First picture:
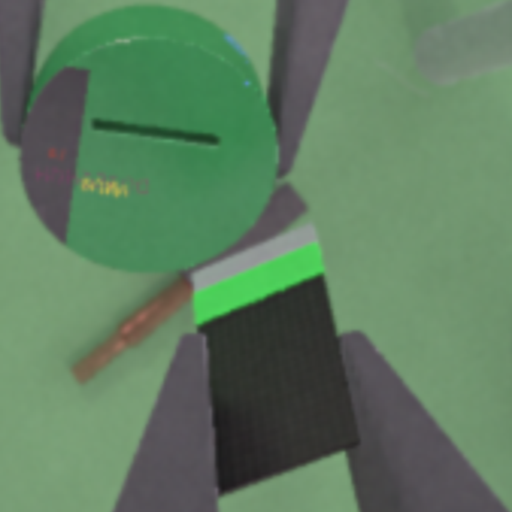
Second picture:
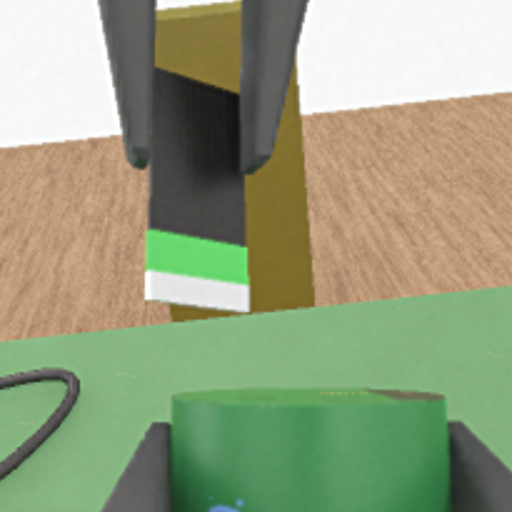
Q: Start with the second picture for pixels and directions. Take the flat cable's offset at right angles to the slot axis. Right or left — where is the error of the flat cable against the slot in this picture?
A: Left
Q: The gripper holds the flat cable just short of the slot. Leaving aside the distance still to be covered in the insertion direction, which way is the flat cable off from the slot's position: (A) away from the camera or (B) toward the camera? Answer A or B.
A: A
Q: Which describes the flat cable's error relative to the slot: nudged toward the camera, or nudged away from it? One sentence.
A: It's nudged away from the camera.
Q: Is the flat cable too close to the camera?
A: No.
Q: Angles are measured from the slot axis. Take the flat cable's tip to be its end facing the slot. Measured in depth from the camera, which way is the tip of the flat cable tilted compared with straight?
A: Toward the camera
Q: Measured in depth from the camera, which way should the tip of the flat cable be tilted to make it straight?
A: Away from the camera
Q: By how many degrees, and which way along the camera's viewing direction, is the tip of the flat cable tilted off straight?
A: 8° toward the camera
